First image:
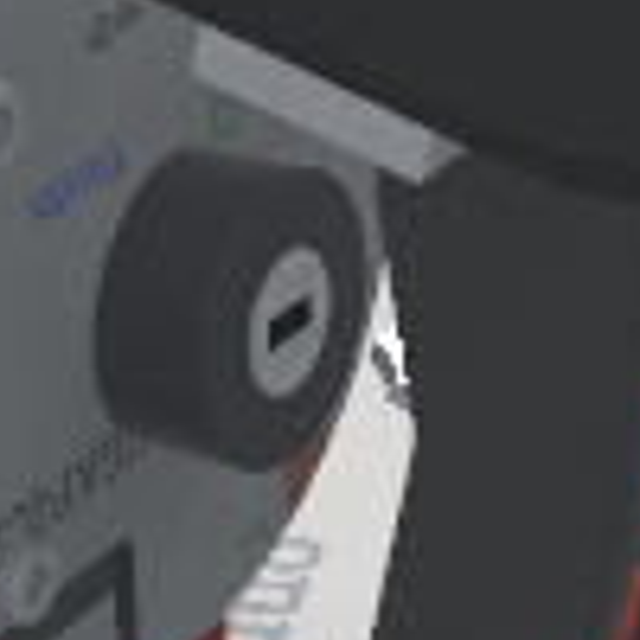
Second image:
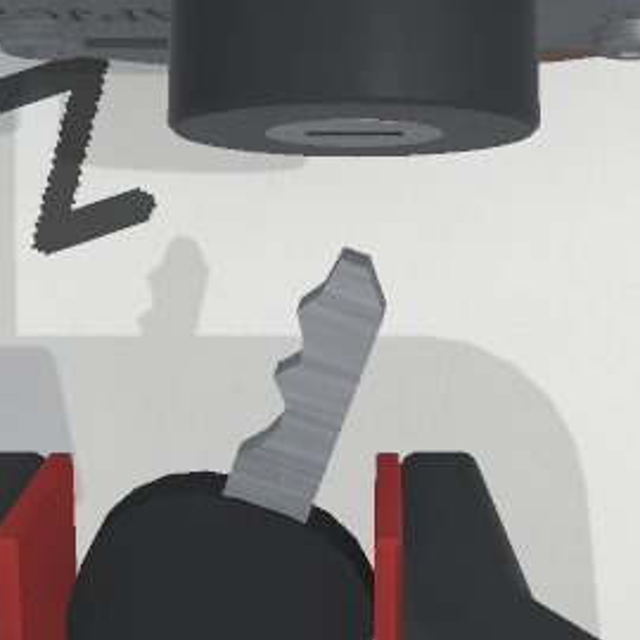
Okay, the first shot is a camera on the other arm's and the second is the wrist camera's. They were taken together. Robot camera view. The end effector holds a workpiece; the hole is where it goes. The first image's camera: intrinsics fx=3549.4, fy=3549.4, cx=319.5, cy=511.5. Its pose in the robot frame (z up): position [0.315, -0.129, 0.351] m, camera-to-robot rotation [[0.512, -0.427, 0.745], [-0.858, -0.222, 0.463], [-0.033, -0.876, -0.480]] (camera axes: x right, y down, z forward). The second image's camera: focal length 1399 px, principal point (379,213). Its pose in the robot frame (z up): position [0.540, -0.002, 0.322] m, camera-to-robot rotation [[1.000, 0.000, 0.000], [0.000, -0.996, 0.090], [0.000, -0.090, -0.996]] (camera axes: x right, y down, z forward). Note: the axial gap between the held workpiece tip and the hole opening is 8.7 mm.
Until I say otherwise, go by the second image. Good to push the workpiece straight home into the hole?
No. Swing the workpiece's back end 18.8° to the right and 24.9° nearer to the camera, pivoting on its tip. Then slide it straight in.
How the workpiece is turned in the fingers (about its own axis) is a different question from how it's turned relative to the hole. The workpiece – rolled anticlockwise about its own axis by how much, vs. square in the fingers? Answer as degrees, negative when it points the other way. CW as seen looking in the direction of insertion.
4.2
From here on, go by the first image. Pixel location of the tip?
(382,343)
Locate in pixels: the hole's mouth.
(290,322)
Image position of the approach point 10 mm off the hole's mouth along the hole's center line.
(395,346)
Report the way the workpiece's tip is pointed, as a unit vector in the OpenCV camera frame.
[-0.58, -0.68, 0.45]
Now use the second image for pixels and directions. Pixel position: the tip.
(355,257)
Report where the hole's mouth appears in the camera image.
(354,133)
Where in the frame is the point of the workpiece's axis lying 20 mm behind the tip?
(268,494)
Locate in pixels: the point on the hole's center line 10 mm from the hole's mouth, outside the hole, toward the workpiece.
(354,275)
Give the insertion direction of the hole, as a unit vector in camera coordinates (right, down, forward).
[0.00, -1.00, 0.09]
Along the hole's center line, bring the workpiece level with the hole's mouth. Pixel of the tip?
(355,133)
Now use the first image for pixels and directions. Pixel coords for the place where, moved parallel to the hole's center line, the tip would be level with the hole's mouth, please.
(290,322)
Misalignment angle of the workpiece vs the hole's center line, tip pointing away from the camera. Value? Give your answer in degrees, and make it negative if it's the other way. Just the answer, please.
6.1
